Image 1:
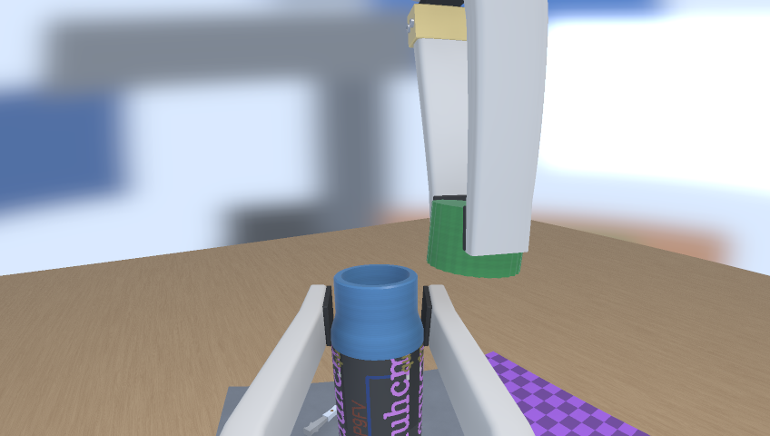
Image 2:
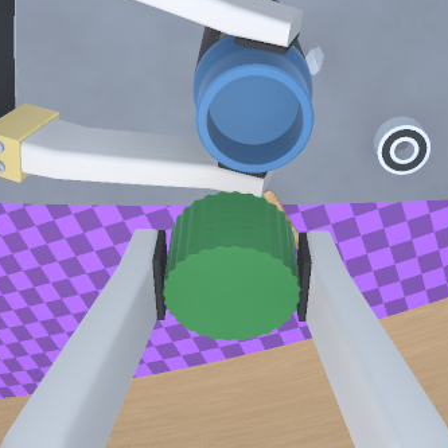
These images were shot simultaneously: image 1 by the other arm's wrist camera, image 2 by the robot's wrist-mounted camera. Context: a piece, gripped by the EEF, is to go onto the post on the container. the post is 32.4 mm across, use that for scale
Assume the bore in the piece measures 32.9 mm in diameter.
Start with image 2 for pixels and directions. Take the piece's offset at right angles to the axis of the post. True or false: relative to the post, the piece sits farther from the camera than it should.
True
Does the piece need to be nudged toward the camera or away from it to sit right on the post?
Toward it
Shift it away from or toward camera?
Toward
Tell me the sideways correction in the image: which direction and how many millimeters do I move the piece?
Right, 7.1 mm
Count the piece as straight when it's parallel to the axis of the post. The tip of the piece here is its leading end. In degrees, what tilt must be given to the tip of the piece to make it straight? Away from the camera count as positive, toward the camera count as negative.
+6°
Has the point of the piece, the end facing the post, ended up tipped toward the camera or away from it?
Toward the camera
